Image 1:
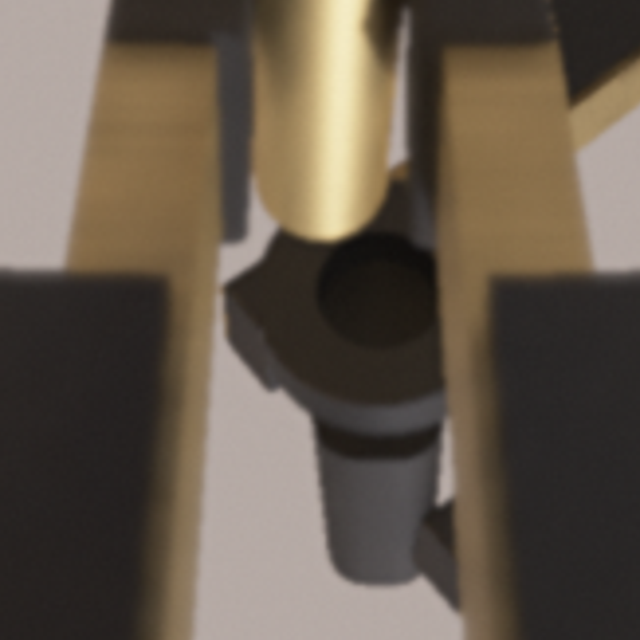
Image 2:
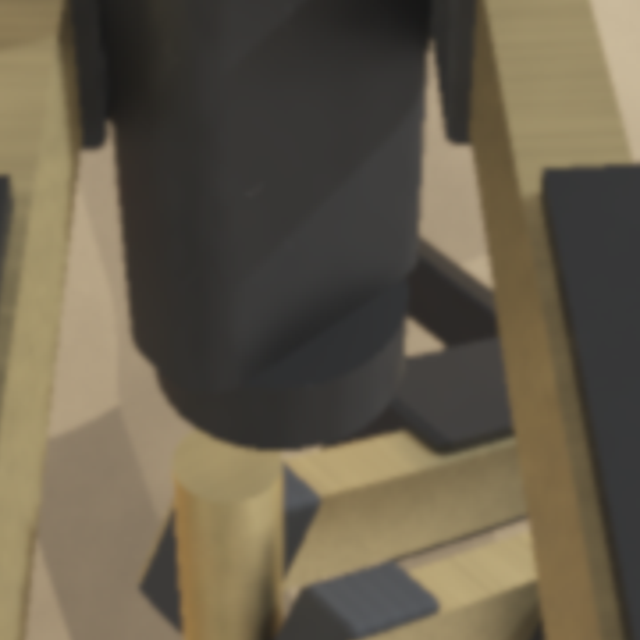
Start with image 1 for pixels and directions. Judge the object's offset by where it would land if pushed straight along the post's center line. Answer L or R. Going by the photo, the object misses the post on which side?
R
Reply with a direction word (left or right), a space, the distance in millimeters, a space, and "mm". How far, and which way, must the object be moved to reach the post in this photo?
left 5.8 mm
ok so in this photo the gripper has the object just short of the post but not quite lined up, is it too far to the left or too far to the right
too far to the right
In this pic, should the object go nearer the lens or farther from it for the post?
Farther
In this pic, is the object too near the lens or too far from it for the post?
Too near
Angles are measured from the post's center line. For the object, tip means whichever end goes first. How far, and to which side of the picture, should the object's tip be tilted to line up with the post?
3° to the right
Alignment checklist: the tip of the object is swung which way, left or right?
left
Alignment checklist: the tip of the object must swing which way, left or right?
right
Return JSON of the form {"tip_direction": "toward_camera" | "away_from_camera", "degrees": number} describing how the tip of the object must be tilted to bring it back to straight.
{"tip_direction": "away_from_camera", "degrees": 3}
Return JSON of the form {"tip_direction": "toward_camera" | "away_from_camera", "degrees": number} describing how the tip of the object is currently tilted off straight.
{"tip_direction": "toward_camera", "degrees": 3}
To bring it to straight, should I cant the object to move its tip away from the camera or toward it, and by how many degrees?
Tip away from the camera, 3°
